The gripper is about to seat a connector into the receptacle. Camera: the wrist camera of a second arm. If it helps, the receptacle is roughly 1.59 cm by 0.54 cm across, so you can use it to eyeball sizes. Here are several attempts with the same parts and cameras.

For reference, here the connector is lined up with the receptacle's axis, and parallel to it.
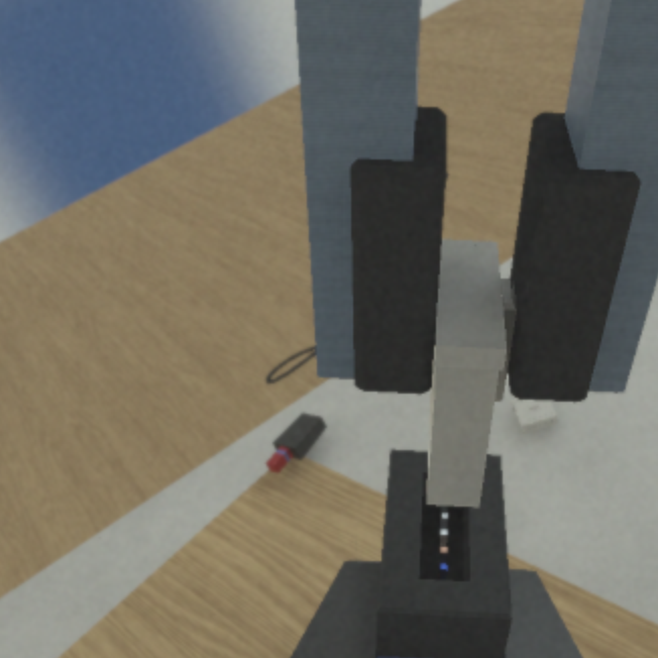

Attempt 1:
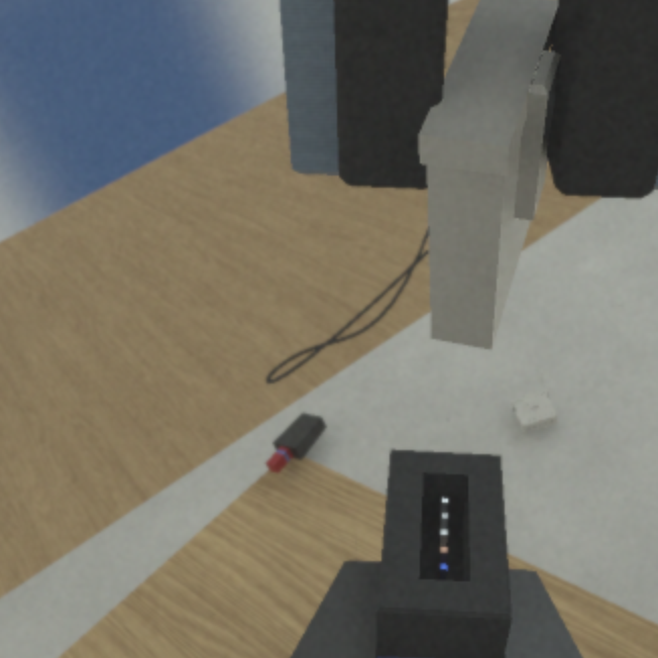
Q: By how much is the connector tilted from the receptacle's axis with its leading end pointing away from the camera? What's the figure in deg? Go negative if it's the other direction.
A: 13.6

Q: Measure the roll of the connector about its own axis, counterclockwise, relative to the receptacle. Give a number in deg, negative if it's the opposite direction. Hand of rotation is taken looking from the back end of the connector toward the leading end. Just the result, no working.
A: -13.8

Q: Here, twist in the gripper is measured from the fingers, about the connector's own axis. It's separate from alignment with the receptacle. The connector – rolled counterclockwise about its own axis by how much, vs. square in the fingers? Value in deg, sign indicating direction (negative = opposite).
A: -13.9

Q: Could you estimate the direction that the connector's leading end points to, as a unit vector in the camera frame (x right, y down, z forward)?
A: [0.05, 0.54, 0.84]

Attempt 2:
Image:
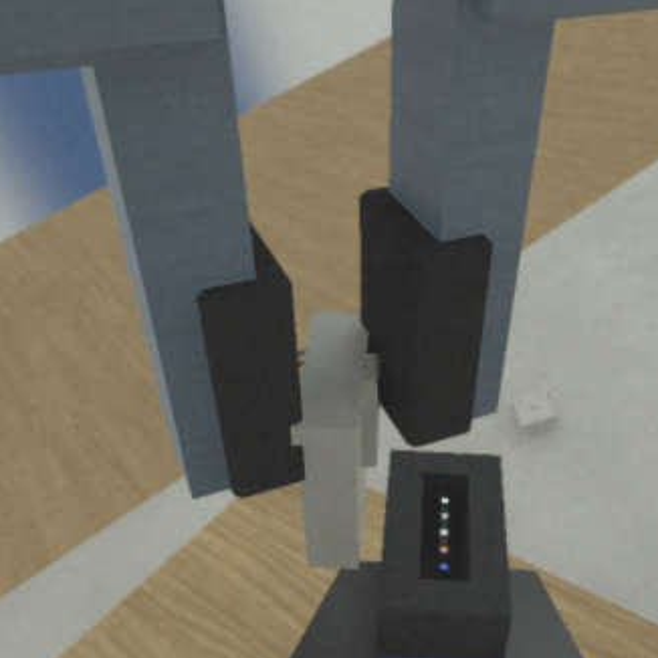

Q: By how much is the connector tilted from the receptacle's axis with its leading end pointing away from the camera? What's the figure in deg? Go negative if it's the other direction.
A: -0.5

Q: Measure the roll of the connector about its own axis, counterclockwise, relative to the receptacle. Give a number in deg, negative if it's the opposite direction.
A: 1.2

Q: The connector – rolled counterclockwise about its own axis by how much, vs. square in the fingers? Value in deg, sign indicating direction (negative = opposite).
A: -26.2

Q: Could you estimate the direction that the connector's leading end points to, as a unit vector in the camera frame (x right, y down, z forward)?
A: [-0.03, 0.72, 0.69]

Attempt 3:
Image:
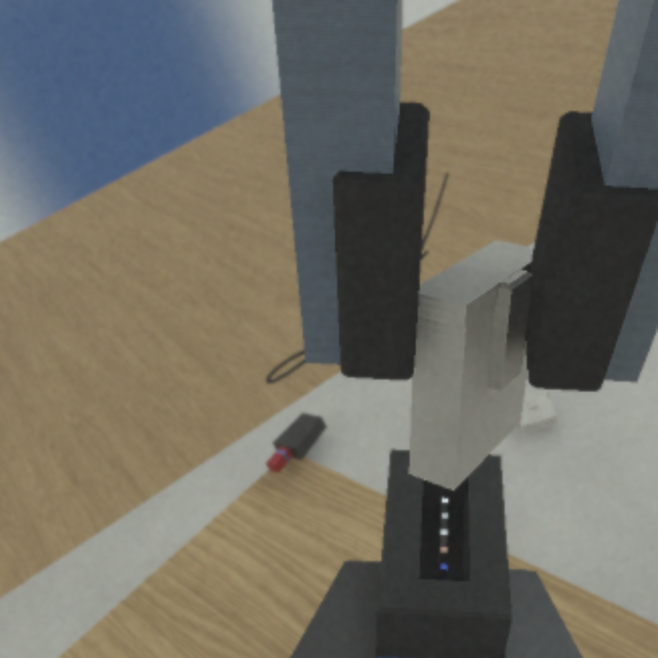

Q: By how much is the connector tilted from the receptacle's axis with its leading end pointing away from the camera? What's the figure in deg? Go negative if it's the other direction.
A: -10.6

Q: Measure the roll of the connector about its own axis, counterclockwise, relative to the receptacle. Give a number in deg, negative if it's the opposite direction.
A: -29.1

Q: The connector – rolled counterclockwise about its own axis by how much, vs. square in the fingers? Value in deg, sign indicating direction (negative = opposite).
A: -29.3

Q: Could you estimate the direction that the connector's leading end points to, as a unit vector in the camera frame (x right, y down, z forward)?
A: [-0.02, 0.83, 0.55]

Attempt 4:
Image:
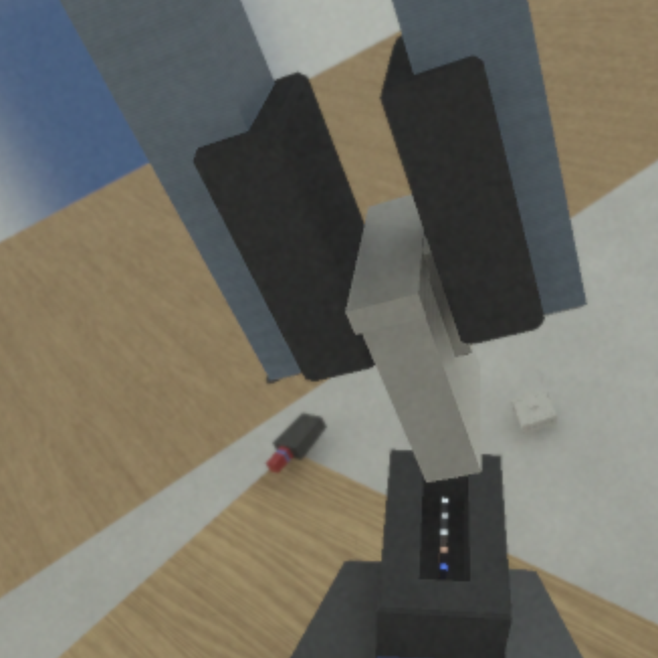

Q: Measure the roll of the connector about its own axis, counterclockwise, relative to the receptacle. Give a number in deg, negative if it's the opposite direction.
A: -1.0

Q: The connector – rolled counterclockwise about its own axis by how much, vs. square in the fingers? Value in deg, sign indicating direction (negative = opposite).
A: 0.0

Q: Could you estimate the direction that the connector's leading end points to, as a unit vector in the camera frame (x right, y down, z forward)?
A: [0.32, 0.70, 0.64]
